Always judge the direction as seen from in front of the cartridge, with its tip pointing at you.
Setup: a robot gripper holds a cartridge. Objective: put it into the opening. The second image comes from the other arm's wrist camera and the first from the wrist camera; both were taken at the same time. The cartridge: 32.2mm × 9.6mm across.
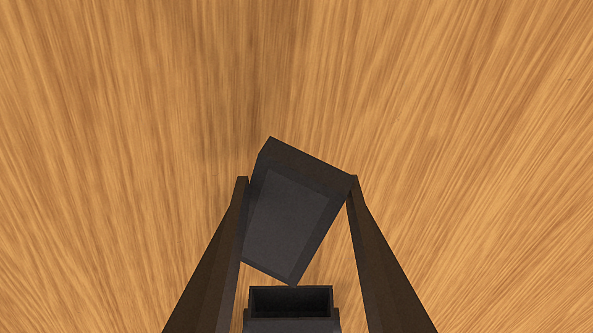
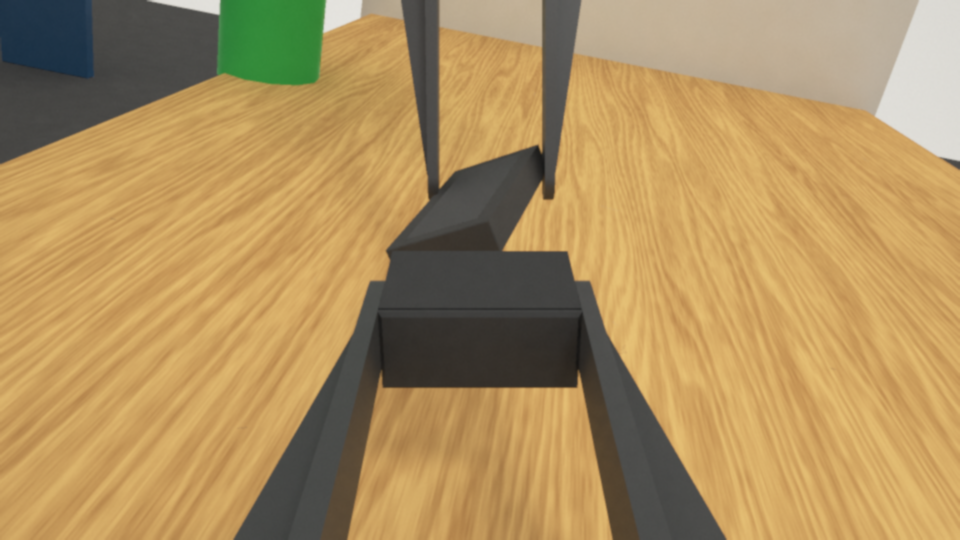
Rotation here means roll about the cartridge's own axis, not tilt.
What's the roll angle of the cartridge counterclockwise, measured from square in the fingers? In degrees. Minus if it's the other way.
23
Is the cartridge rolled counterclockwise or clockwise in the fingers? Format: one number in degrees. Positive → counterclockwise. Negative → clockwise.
23
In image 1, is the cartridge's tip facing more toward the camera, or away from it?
Away
